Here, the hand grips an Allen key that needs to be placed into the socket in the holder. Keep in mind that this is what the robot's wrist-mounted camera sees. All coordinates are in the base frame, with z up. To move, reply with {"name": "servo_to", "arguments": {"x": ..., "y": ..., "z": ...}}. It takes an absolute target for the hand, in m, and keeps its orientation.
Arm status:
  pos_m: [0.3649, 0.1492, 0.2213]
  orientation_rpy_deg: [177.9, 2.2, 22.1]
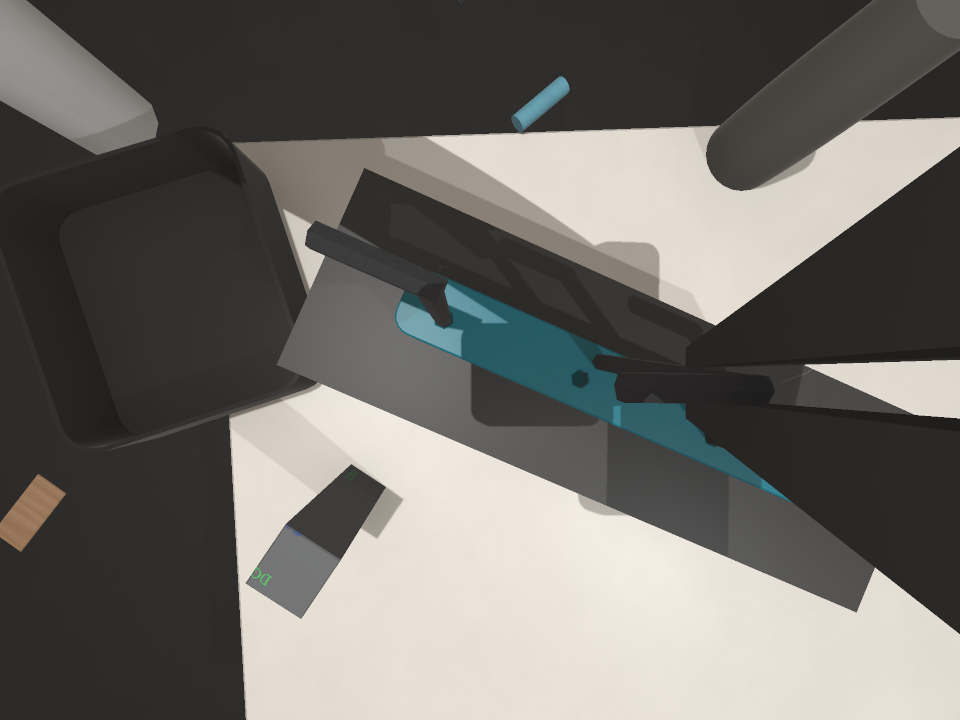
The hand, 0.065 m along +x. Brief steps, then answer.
Now at [0.3649, 0.1492, 0.2213]
Move by [0.0650, 0.0000, 0.0000]
x: 0.3649 + 0.0650 = 0.4299
y: 0.1492 + 0.0000 = 0.1492
z: 0.2213 + 0.0000 = 0.2213
Answer: {"name": "servo_to", "arguments": {"x": 0.4299, "y": 0.1492, "z": 0.2213}}
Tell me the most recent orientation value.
[177.9, 2.2, 22.1]
